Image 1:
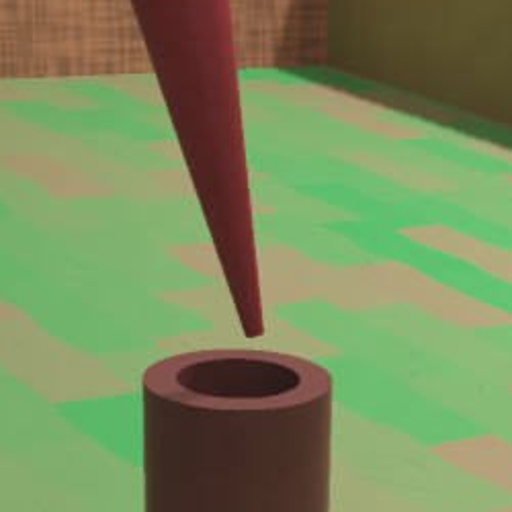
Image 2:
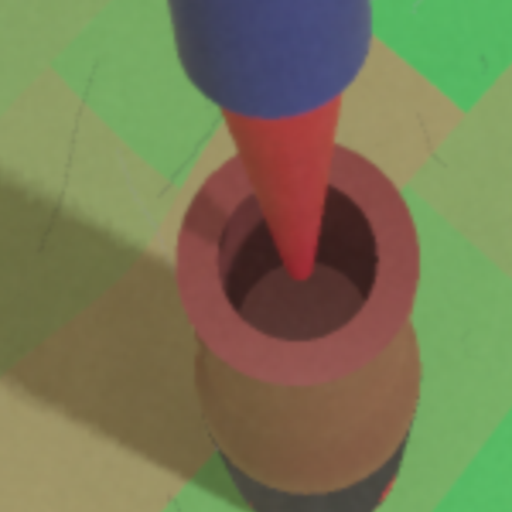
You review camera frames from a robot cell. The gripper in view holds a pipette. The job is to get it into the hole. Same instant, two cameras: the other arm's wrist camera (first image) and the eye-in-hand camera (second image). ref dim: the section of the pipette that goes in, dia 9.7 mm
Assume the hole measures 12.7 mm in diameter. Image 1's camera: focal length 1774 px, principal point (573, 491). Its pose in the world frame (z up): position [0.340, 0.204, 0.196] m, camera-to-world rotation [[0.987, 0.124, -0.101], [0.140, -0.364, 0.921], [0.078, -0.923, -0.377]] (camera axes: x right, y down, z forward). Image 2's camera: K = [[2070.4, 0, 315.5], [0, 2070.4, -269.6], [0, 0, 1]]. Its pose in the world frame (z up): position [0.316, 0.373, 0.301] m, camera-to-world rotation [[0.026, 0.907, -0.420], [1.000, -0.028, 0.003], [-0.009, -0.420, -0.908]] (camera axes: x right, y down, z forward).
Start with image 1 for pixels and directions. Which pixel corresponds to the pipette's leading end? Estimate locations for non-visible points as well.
(254, 334)
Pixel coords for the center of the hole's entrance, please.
(238, 378)
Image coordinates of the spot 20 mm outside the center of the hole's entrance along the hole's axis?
(239, 186)
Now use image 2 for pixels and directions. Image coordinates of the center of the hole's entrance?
(297, 258)
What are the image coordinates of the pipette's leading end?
(299, 268)
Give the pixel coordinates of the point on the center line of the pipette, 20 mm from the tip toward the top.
(286, 150)
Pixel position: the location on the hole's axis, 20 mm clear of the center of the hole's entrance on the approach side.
(292, 204)
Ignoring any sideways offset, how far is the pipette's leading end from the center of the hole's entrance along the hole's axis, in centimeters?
0.48 cm
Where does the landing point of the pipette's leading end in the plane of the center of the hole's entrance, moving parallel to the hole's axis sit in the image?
(300, 279)
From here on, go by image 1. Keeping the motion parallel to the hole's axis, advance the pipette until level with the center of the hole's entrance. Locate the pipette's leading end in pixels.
(254, 379)
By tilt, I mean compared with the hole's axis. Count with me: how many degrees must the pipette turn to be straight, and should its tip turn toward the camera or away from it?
3 degrees, away from the camera.
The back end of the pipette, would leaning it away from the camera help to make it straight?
No
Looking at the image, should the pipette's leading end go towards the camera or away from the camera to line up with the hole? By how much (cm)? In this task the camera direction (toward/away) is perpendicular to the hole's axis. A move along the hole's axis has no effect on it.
0.03 cm away
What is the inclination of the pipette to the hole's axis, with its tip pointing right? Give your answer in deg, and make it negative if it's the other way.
12
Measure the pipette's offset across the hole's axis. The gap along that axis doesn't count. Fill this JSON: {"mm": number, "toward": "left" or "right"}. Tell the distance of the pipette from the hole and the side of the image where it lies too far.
{"mm": 1.6, "toward": "right"}
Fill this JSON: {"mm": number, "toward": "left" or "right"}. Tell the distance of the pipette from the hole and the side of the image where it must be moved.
{"mm": 1.6, "toward": "left"}
